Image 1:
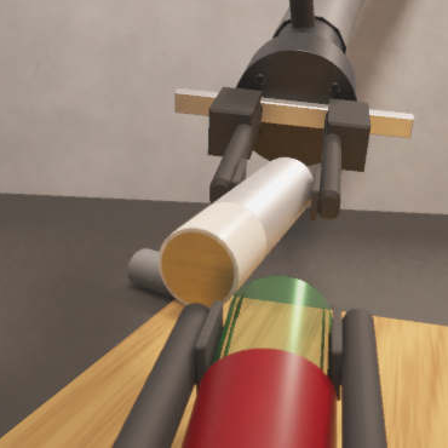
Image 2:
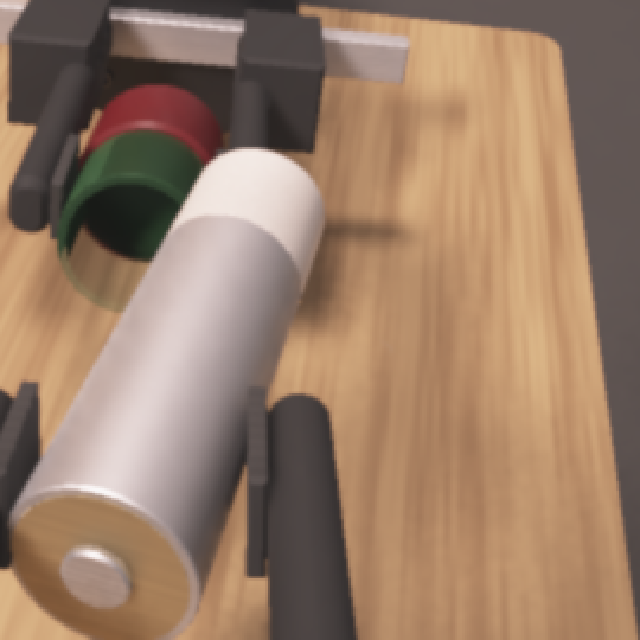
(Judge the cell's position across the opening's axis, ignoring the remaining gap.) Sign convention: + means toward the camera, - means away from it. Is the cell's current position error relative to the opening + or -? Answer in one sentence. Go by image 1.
The error is +.

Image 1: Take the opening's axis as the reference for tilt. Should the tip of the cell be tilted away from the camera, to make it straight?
Yes

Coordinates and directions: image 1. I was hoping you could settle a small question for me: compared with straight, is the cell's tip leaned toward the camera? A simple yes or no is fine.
Yes

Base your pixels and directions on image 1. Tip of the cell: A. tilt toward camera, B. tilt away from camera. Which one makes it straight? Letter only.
B

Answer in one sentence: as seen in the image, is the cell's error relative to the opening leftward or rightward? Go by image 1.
Its error is leftward.

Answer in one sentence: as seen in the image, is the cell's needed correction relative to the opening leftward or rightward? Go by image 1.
Its needed correction is rightward.

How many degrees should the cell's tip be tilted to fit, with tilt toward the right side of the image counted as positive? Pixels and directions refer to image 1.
14.7°

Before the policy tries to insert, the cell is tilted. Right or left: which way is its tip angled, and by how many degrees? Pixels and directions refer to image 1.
Left, 14.7 degrees
